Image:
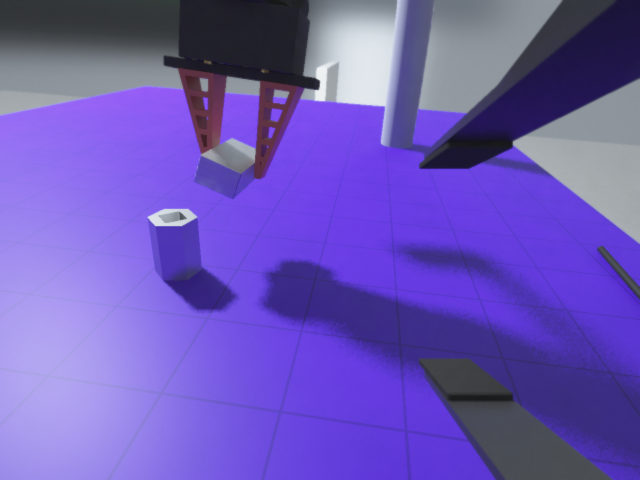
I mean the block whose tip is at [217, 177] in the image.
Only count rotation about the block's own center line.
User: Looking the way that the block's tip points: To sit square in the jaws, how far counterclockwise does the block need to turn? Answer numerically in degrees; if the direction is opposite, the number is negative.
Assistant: -15
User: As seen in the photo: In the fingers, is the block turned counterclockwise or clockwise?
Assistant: clockwise
